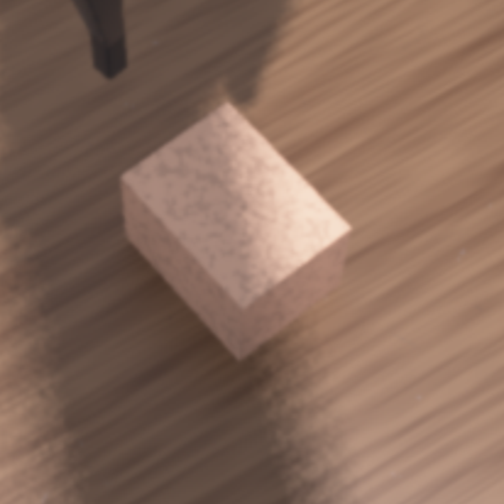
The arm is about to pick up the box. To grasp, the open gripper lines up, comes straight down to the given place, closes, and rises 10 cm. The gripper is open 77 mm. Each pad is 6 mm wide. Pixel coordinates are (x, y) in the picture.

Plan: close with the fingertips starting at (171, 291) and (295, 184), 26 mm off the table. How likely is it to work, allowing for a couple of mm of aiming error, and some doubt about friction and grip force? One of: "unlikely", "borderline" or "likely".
likely
